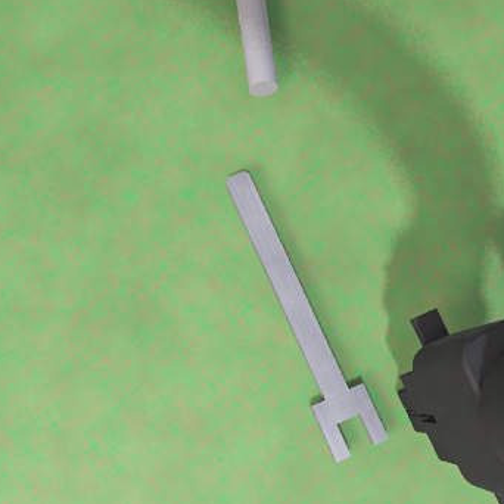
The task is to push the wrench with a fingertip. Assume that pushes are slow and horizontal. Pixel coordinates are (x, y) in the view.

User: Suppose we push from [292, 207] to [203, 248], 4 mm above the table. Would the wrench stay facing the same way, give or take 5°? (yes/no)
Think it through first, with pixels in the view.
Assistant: In the view, it goes mostly left.
The center of mass is at [302, 321].
The push's line passes above the center of mass.
Pushing left, above the center of mass, turns it counterclockwise.
Answer: no
